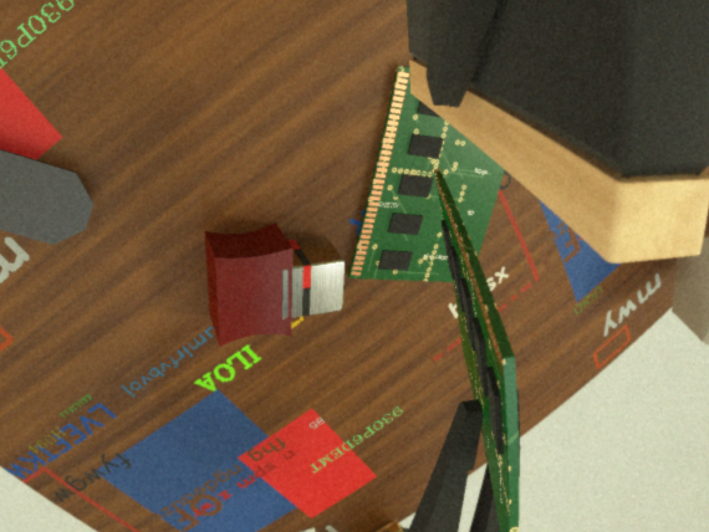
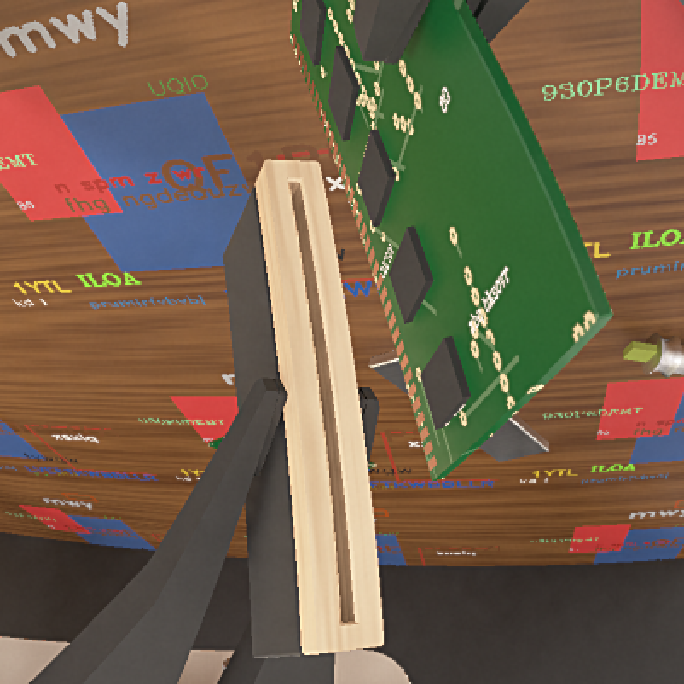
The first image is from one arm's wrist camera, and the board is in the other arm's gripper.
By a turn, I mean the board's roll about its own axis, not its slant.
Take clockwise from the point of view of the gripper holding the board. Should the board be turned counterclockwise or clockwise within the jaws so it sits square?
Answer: clockwise
